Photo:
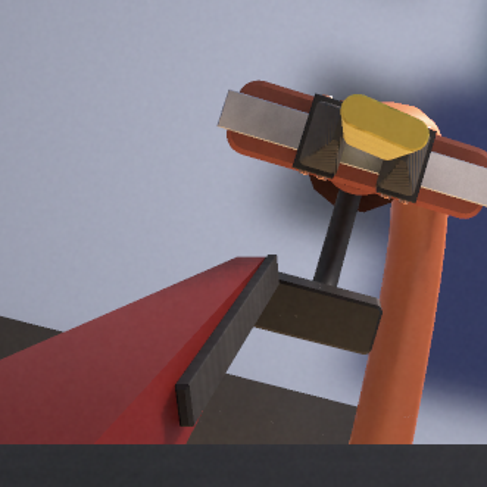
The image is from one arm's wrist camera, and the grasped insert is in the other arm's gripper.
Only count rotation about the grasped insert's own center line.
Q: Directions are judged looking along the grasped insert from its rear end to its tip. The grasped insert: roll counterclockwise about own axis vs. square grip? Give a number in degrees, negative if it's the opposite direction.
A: 6

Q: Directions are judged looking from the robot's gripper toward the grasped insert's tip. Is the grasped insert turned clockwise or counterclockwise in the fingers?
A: counterclockwise
